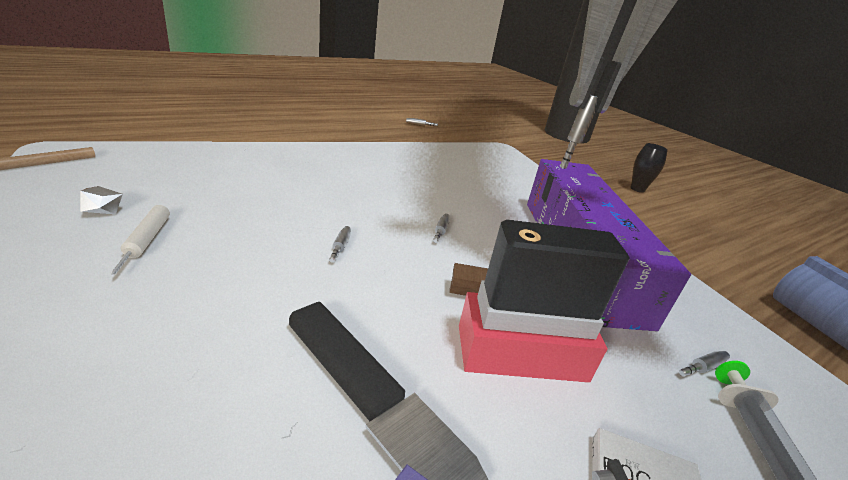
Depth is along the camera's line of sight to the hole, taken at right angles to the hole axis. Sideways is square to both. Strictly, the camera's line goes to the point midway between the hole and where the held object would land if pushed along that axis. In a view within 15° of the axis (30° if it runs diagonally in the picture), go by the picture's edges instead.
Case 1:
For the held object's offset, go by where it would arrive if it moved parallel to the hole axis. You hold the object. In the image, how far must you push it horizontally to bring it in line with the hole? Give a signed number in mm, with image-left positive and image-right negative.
+4 mm

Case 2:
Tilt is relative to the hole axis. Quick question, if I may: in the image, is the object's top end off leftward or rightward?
It is off 4.4° rightward.

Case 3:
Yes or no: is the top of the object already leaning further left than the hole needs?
no

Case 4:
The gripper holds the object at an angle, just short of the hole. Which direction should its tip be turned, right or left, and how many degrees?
Right, 4.4 degrees

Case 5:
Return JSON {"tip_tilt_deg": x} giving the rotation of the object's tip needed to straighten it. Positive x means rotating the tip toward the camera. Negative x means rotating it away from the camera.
{"tip_tilt_deg": -6.2}

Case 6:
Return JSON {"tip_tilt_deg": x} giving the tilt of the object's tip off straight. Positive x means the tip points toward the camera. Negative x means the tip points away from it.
{"tip_tilt_deg": 6.2}

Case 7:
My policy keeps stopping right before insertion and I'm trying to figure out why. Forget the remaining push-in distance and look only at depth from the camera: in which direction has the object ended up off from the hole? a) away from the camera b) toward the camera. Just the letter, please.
a
